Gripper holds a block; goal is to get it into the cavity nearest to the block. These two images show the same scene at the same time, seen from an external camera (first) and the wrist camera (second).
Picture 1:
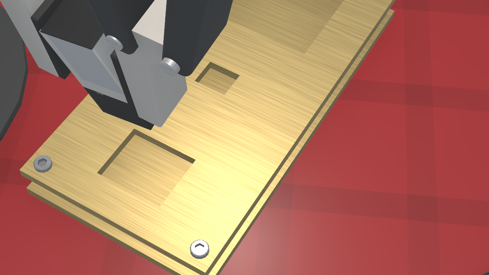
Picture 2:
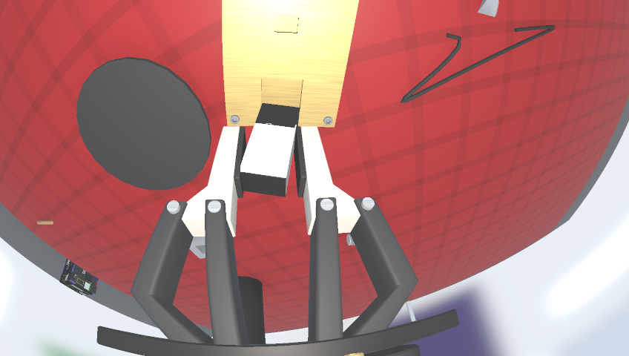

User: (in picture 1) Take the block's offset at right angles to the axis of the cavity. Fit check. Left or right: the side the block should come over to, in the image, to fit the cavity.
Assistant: Left
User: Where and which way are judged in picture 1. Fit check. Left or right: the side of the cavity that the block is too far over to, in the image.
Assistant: Right
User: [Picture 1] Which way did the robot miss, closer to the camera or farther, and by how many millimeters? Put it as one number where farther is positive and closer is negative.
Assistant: +3 mm
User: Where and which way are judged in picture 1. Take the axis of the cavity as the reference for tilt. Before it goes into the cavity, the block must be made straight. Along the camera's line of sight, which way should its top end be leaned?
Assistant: Away from the camera
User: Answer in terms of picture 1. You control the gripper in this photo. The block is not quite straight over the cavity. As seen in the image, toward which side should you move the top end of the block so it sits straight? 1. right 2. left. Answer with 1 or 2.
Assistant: 1
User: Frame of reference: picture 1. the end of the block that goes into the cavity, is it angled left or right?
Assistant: right
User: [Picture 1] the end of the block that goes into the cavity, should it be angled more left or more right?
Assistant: left
